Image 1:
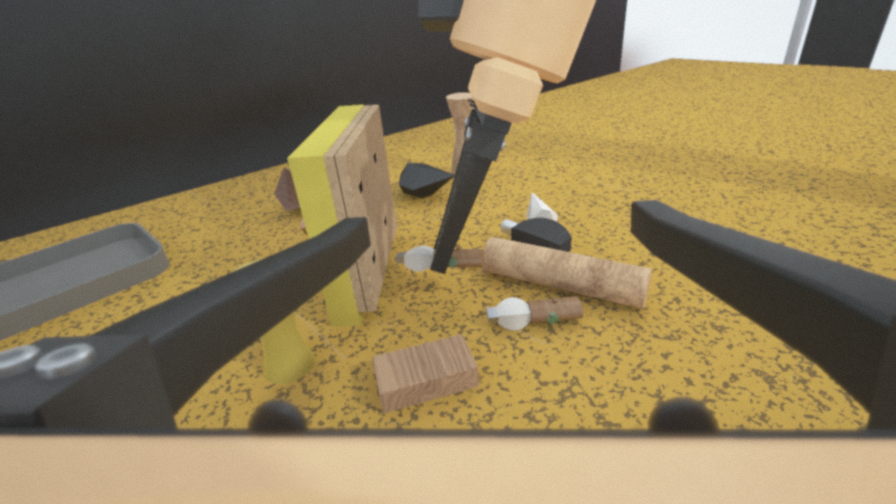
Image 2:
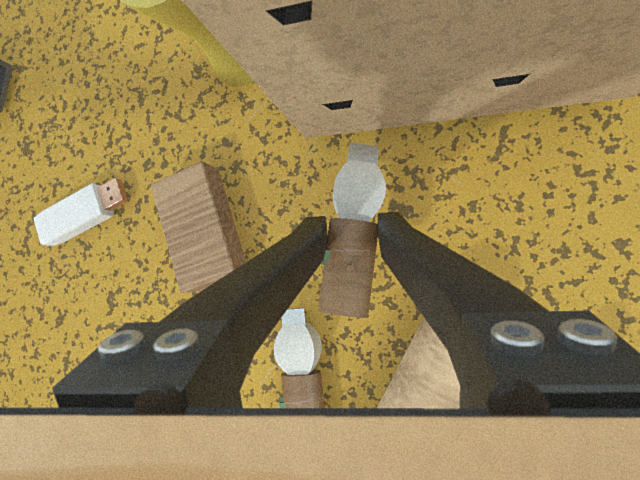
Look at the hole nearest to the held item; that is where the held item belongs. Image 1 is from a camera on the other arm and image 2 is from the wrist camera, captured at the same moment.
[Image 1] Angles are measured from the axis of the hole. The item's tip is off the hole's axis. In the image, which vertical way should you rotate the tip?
Down
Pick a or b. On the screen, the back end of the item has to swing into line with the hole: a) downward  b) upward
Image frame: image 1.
b
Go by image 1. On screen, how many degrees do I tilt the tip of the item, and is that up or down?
3°, down
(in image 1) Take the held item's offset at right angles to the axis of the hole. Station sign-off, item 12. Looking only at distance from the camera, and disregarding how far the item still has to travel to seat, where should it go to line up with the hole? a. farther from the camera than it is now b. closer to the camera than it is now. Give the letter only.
b
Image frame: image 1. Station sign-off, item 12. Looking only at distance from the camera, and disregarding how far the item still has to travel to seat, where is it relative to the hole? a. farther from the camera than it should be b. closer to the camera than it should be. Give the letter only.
a
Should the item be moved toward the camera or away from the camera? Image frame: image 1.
toward the camera
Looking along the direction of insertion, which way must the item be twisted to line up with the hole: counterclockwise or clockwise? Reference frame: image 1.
counterclockwise
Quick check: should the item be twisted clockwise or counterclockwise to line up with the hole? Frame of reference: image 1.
counterclockwise
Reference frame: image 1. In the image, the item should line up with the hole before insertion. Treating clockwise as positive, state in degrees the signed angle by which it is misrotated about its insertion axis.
+14°
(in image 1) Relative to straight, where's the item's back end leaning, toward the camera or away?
It's leaning toward the camera.
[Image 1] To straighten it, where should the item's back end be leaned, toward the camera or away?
It should be leaned away from the camera.
